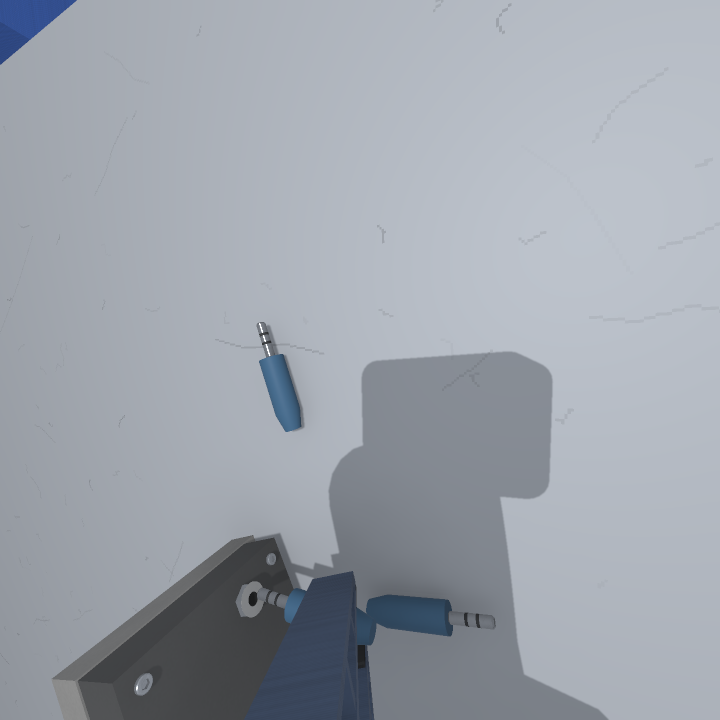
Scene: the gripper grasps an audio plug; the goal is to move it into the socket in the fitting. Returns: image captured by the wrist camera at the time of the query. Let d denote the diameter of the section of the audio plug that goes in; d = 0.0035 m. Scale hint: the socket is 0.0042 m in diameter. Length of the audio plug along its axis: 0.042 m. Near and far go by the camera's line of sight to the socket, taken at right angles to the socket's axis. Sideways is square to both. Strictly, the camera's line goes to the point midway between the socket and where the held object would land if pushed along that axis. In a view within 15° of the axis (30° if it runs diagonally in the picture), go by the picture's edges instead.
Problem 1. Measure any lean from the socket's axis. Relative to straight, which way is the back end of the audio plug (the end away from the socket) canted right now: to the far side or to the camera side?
Far side

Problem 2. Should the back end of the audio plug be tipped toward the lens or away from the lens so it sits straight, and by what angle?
Toward the lens, 13°

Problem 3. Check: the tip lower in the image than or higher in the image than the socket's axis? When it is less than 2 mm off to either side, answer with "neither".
neither

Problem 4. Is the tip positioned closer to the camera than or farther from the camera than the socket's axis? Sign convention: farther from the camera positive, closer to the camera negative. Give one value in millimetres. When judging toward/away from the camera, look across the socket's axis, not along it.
2

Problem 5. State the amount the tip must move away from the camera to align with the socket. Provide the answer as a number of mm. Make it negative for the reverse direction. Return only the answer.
-2

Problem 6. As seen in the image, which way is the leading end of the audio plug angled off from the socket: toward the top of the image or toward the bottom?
top

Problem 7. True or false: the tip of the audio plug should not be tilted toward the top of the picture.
True

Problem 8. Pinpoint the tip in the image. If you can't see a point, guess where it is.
(259, 593)

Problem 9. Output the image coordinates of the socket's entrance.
(253, 598)

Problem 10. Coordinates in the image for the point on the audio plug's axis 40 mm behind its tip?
(365, 629)

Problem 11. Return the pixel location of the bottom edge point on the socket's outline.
(252, 606)

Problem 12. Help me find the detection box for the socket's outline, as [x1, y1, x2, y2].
[248, 591, 257, 606]

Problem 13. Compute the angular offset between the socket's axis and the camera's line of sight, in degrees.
42°

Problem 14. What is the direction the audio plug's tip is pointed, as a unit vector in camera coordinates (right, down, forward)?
[-0.91, 0.01, 0.41]

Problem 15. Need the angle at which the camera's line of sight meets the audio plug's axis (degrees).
57°

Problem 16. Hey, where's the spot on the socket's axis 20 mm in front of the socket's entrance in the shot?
(296, 594)

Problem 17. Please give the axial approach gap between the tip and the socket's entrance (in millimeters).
1 mm

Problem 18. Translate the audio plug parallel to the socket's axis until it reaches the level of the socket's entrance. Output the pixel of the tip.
(258, 593)
